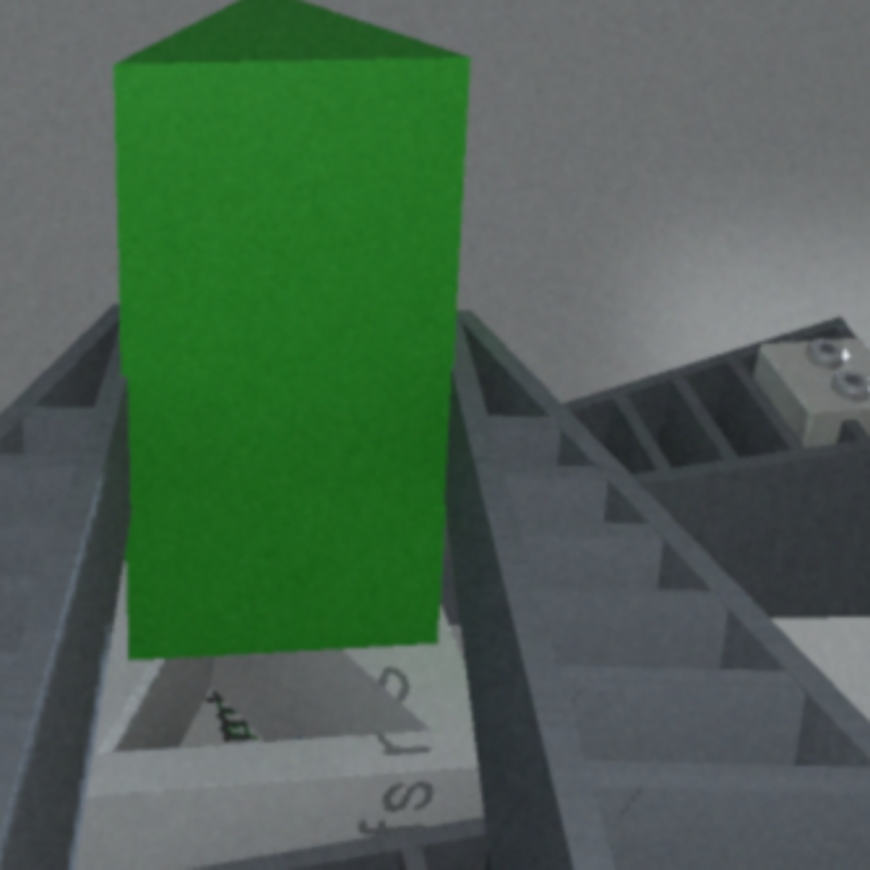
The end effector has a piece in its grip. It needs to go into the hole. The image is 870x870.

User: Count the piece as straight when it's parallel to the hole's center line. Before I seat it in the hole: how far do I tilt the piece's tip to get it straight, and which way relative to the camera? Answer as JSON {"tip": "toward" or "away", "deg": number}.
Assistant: {"tip": "away", "deg": 7}

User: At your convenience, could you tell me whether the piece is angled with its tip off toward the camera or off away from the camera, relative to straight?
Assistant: Toward

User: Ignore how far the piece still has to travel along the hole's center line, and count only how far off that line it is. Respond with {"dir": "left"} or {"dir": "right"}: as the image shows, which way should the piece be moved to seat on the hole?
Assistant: {"dir": "left"}

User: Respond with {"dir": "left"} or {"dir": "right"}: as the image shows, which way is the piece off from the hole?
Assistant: {"dir": "right"}

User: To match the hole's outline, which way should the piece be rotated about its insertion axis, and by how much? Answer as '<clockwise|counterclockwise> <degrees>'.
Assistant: counterclockwise 5

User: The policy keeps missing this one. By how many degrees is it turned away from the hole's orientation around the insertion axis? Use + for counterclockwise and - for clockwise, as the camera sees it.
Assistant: -5°

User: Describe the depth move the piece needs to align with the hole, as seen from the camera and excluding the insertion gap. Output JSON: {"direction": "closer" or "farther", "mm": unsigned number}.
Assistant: {"direction": "farther", "mm": 3.3}

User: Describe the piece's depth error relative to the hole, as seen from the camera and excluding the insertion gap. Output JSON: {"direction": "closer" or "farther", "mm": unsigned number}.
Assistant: {"direction": "closer", "mm": 3.3}

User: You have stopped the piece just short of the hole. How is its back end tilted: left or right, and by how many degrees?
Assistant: Left, 6°

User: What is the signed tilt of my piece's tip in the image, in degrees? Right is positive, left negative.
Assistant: 6°
